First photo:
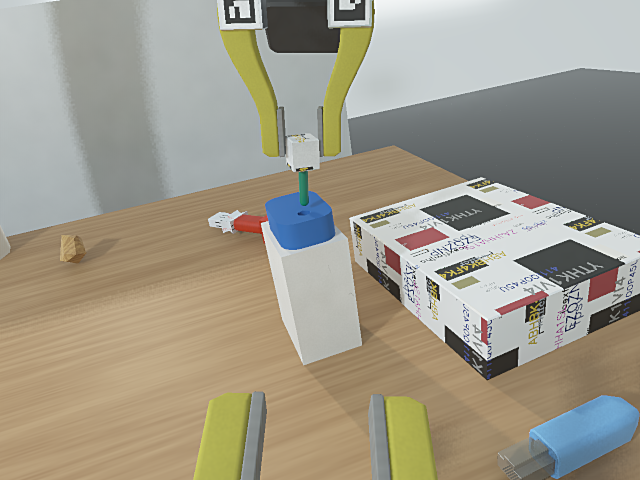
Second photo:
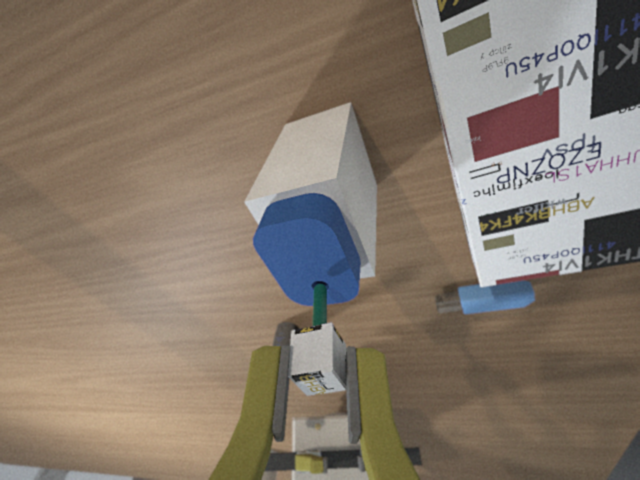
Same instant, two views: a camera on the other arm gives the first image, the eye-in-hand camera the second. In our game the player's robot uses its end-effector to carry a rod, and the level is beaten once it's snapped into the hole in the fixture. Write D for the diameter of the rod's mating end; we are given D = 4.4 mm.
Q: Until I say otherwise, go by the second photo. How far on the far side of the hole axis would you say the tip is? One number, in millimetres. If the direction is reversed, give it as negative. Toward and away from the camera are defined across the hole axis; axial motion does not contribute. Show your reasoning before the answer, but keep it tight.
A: The second photo: tip at x=320, y=285, hole at x=320, y=286
The first photo: tip at x=304, y=205, hole at x=304, y=212
Let g be the gap along the axis, d the offset away from the second photo's camera, and s the offset to the right in the second photo
s ≈ -0.1 mm
In the second photo it looks -0.4 mm out along the axis: 0.78 g + 0.63 d = -0.4
In the first photo it looks 3.3 mm out along the axis: 0.92 g - 0.37 d - 0.1 s = 3.3
Solving: g = 2.2 mm, d = -3.4 mm
Answer: -3.4

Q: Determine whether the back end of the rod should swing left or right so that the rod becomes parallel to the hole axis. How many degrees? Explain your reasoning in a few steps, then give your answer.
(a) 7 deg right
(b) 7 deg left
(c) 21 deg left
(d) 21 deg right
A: Tip at x=320, y=285
30 mm back along its center line: x=318, y=373
If it were straight, that would be at x=304, y=372
The difference has a component of 13.9 px right
At about 3.78 px/mm, that's 13.9 / 3.78 = 3.7 mm
Its back end leans asin(3.7 / 30) = 7° that way, so its tip points left
Answer: b
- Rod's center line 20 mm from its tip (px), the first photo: x=302, y=165
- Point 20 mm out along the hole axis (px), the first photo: x=296, y=172
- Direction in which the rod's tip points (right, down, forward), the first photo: [0.02, 0.89, 0.45]
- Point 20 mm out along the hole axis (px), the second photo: x=311, y=338
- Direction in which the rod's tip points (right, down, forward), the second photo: [0.02, -0.68, 0.74]
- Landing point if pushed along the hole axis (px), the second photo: x=321, y=280
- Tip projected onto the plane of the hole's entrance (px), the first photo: x=305, y=210
